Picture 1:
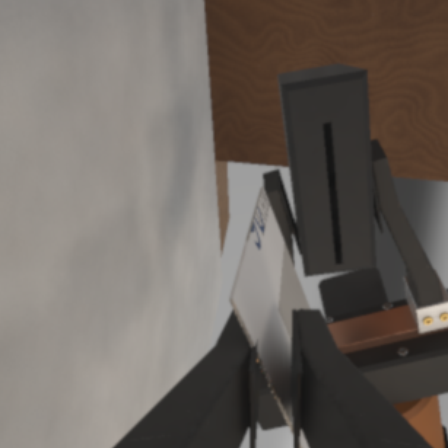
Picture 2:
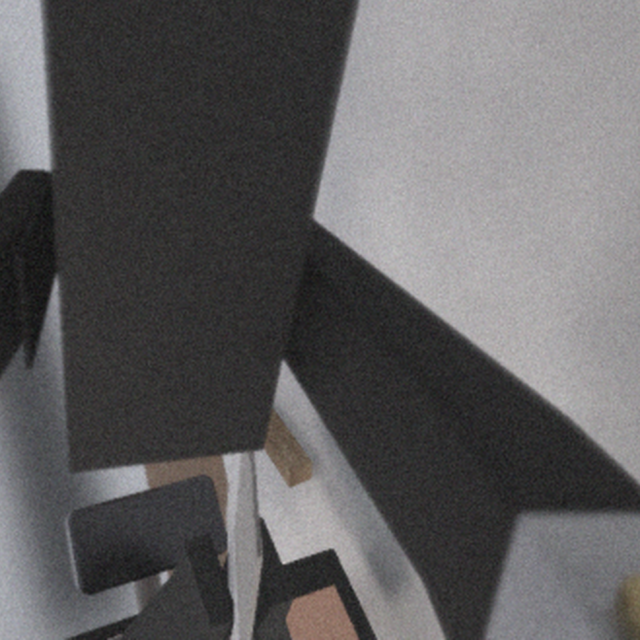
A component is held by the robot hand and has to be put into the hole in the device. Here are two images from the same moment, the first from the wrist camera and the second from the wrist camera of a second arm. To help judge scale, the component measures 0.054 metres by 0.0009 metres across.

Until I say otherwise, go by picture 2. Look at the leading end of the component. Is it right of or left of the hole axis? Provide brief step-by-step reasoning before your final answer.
Tip at [249, 415], hole at [140, 318]
Gap along the axis ≈ 15.2 mm
Pushed straight in, it lands at [259, 363]
Its miss has a component of 122.3 px right
Scale that way ≈ 5.2 px/mm
Offset = 122.3 / 5.2 = 23.5 mm
=> Right
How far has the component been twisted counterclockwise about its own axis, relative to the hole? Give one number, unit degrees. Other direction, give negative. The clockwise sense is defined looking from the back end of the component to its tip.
+13
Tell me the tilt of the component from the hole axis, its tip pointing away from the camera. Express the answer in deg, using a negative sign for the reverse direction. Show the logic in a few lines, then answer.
Tip at [249, 415]
50 mm back along its center line: [237, 544]
If it were straight, that would be at [225, 546]
The difference has a component of 3.5 px away from the camera
At about 4.2 px/mm, that's 3.5 / 4.2 = 0.8 mm
Its back end leans asin(0.8 / 50) = 1° that way, so its tip points towards the camera
=> -1
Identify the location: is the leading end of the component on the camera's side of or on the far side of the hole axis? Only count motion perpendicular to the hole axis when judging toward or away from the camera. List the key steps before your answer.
Picture 2: tip at [249, 415], hole at [140, 318]
Picture 1: tip at [287, 253], hole at [333, 198]
Let g be the gap along the axis, d the offset away from picture 2's camera, and s the offset to the right in picture 2
s ≈ 23.5 mm
In picture 2 it looks 18.1 mm out along the axis: 0.7 g - 0.71 d + 0.09 s = 18.1
In picture 1 it looks 11.4 mm out along the axis: 0.29 g - 0.96 d - 0.01 s = 11.4
Solving: g = 15.2 mm, d = -7.5 mm
=> Camera's side
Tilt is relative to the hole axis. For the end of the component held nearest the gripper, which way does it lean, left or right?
right
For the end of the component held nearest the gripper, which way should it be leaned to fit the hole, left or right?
left
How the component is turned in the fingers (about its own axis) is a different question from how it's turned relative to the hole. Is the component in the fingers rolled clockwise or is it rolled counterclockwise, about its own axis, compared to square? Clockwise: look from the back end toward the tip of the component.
Counterclockwise
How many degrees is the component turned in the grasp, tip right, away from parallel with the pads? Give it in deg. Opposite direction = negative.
-2
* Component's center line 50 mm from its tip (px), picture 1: [283, 319]
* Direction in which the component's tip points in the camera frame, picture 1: [0.07, -0.49, 0.87]
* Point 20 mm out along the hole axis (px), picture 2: [138, 384]
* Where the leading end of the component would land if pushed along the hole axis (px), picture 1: [286, 239]
